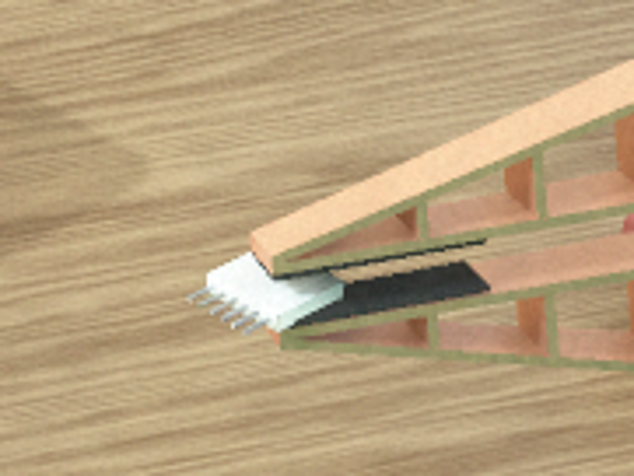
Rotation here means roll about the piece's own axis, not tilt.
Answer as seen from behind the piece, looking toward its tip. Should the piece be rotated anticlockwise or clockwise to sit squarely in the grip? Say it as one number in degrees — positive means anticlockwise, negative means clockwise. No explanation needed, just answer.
-19
